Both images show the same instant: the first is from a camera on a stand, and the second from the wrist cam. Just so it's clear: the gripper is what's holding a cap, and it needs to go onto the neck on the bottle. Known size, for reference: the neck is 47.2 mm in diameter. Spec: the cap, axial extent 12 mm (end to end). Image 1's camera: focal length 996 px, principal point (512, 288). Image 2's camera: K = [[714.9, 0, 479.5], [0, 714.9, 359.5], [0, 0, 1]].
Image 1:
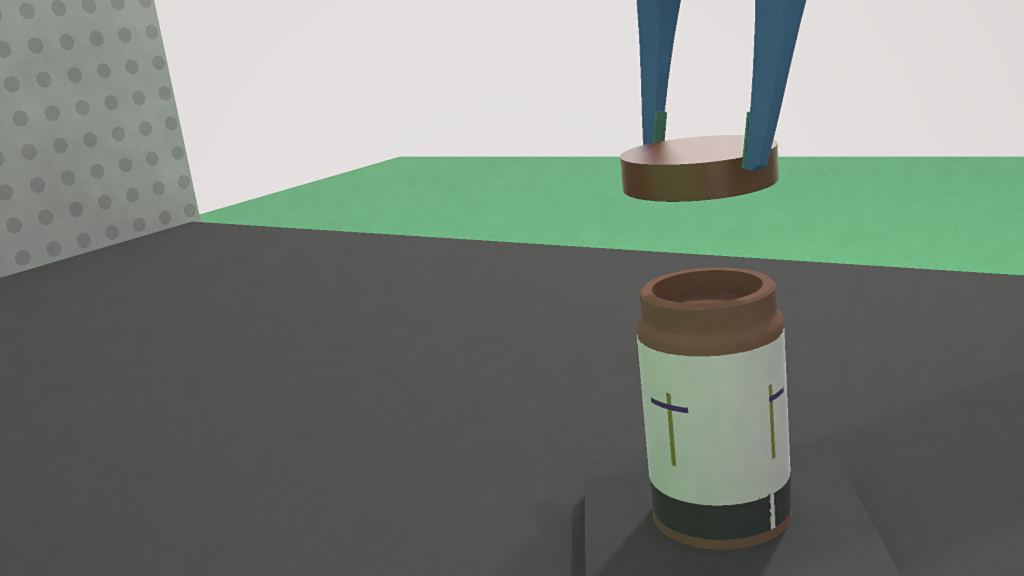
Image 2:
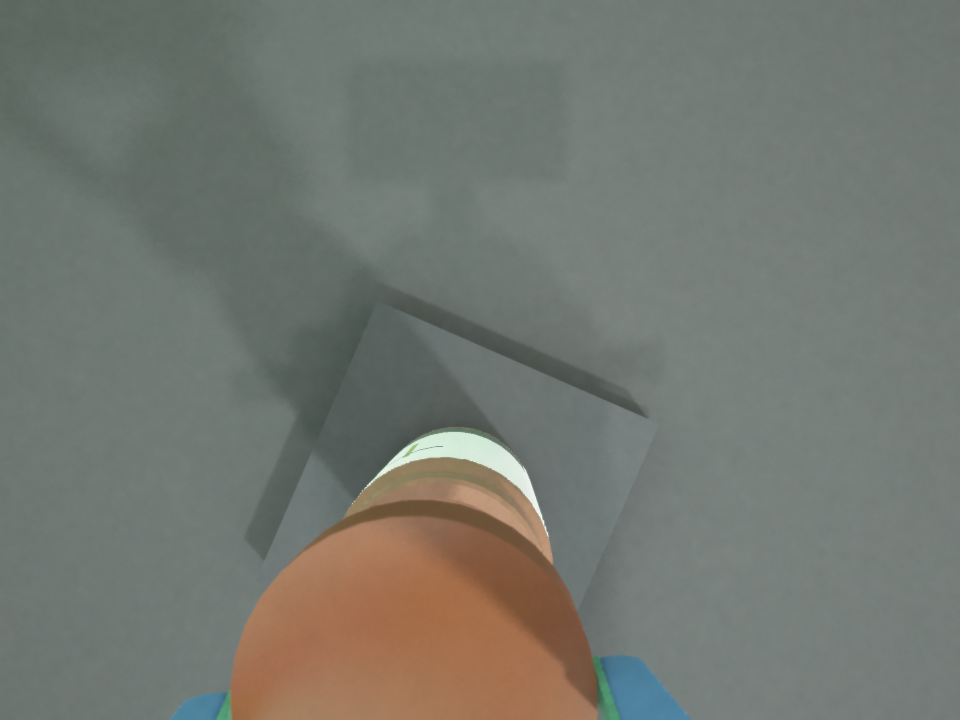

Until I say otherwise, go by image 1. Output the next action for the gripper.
It's lined up and straight, so push it straight on.
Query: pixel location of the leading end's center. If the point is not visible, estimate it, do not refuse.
(699, 184)
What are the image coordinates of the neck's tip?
(706, 285)
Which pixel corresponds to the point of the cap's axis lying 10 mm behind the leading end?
(697, 155)
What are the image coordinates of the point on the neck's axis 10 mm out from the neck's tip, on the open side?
(704, 258)
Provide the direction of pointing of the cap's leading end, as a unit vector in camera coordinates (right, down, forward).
[0.12, 0.95, 0.28]
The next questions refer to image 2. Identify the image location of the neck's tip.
(437, 589)
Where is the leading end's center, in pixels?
(421, 663)
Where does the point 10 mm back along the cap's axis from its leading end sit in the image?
(414, 692)
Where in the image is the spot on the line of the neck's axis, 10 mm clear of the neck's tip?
(433, 605)
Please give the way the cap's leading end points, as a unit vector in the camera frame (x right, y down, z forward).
[0.02, 0.00, 1.00]
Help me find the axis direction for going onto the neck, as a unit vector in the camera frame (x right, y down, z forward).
[0.01, 0.00, 1.00]
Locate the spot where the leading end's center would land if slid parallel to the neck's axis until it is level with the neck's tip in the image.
(438, 589)
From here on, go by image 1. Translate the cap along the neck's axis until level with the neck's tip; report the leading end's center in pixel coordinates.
(706, 285)
